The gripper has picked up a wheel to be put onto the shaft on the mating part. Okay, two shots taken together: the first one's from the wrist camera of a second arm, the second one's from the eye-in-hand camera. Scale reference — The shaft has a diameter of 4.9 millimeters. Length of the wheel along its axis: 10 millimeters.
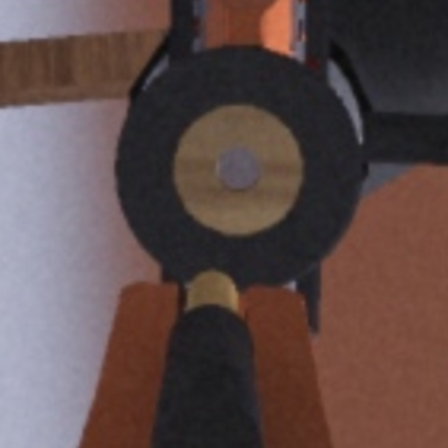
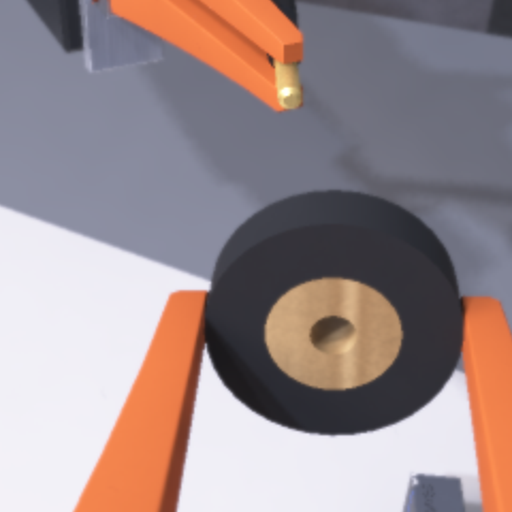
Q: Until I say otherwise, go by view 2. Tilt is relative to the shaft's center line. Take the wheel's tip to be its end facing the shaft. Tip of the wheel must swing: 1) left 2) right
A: 1
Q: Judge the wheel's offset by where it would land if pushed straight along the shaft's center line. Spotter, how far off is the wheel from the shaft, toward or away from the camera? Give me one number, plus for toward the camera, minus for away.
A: +2.8 mm
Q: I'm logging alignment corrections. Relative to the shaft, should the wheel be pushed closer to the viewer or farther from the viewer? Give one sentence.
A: It should be pushed farther from the viewer.
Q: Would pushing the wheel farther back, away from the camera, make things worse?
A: No
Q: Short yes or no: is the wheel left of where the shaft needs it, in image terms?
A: No
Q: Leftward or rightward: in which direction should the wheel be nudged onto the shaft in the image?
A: Leftward
